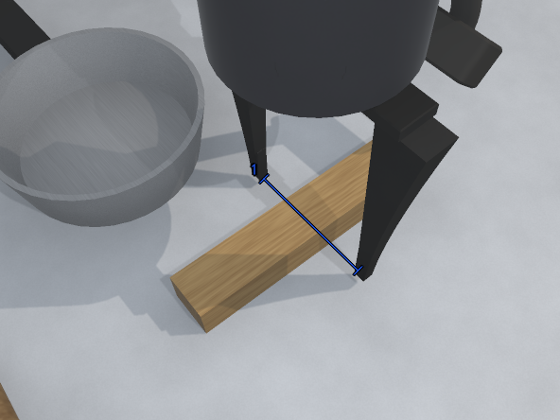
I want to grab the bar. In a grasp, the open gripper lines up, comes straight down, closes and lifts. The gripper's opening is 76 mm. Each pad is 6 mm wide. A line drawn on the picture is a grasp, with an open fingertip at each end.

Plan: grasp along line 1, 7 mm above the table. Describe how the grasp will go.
It's held firmly, and lifts cleanly.
